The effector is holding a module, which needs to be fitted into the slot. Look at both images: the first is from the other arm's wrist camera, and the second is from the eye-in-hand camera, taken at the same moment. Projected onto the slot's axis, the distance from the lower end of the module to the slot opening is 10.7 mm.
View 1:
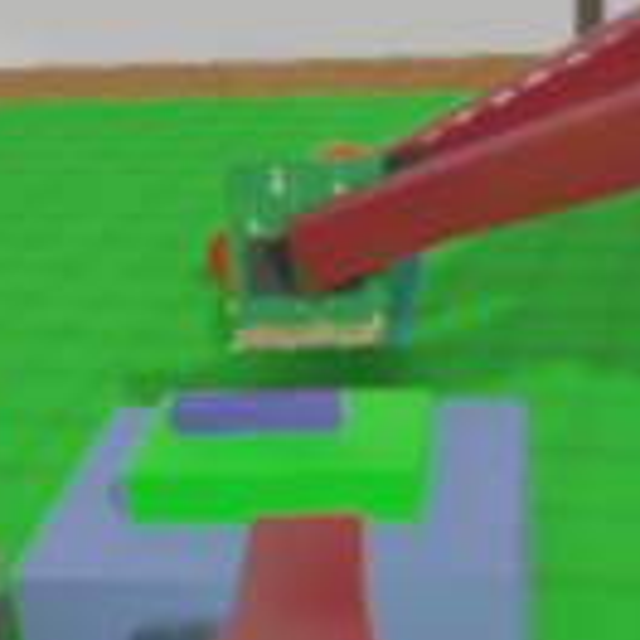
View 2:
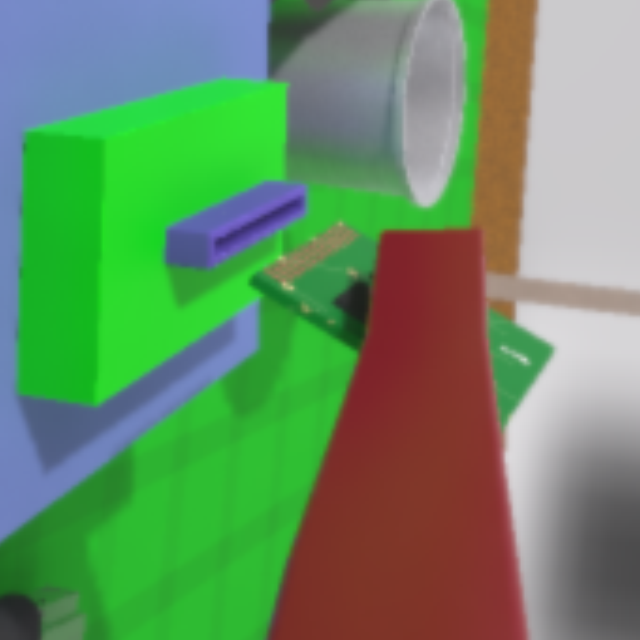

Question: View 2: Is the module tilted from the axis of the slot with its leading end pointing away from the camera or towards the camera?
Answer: towards
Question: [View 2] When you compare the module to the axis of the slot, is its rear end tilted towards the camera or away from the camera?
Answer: away
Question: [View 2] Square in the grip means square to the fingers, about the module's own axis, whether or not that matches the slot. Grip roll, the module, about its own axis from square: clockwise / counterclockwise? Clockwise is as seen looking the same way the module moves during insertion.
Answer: clockwise
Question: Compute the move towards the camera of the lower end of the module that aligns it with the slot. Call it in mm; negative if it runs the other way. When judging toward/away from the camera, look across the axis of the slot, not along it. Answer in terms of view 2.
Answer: -12.3
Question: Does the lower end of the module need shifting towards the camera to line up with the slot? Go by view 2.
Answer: no
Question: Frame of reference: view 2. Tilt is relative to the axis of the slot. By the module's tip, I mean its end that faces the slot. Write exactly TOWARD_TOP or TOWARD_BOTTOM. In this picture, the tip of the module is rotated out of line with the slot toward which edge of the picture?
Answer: TOWARD_TOP
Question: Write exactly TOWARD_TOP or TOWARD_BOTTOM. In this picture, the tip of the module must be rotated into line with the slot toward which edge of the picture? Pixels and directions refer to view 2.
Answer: TOWARD_BOTTOM
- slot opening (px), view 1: (253, 397)
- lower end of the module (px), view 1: (309, 346)
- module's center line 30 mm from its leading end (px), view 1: (304, 192)
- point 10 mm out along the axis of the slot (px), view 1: (247, 351)
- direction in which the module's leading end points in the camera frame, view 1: [0.03, 1.00, -0.01]
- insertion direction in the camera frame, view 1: [0.10, 0.92, 0.39]
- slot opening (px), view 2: (263, 223)
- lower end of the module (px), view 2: (297, 249)
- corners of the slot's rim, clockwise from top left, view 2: (216, 241), (304, 194), (304, 208), (215, 257)
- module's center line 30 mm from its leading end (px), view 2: (488, 364)
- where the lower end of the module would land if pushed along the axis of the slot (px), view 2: (226, 241)
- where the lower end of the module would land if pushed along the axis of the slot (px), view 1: (315, 396)
